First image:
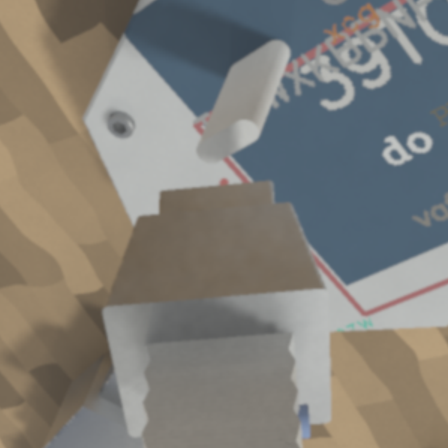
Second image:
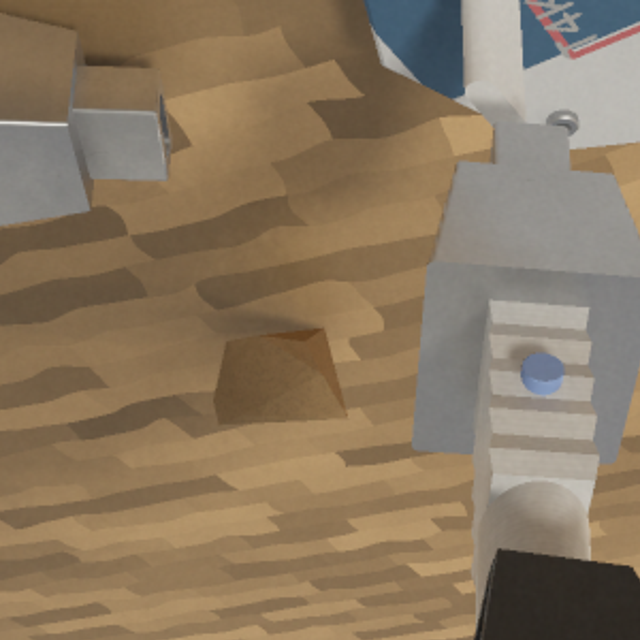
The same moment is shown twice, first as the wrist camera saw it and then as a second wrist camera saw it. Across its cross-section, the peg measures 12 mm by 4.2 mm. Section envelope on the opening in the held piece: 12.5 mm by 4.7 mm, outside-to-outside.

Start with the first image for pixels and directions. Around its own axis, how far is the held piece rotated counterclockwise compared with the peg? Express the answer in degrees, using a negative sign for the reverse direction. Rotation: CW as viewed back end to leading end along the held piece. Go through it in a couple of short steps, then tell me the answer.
Across its leading end, its midline runs from (162, 214) to (274, 204)
Matched to the peg, that would run from (176, 240) to (261, 177)
So it's rolled about 36° clockwise
Answer: -36
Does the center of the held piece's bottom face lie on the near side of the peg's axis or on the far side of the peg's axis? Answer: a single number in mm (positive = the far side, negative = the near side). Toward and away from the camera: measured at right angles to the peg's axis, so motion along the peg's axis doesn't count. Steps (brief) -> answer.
The first image: leading end at (218, 209), peg at (227, 142)
The second image: leading end at (523, 180), peg at (496, 109)
Let g be the gap along the axis, d the offset away from the first image's camera, and s the offset to the right in the first image
s ≈ 2.6 mm
In the first image it looks 9.5 mm out along the axis: 0.65 g + 0.76 d - 0.01 s = 9.5
In the second image it looks 3.0 mm across the axis (right is positive): 0.86 d + 0.51 s = 3.0
Solving: g = 12.4 mm, d = 1.9 mm
Answer: 1.9
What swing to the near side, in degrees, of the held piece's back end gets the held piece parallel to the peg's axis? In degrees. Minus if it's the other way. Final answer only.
-10
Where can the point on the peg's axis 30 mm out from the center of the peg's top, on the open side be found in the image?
(173, 275)
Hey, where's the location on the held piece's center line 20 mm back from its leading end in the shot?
(220, 296)
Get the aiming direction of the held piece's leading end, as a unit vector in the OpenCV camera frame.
[0.00, -0.76, 0.65]
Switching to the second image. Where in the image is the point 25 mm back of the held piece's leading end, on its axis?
(526, 312)
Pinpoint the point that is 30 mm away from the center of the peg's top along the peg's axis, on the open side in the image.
(505, 306)
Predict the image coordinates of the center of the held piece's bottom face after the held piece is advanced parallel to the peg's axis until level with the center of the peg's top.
(519, 102)
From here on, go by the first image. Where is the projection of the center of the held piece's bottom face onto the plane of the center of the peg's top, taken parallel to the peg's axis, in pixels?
(238, 158)
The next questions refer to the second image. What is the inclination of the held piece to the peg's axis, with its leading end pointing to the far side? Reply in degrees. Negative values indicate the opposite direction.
17
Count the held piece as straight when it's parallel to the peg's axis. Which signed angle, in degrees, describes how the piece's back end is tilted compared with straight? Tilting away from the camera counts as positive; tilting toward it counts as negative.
-17°
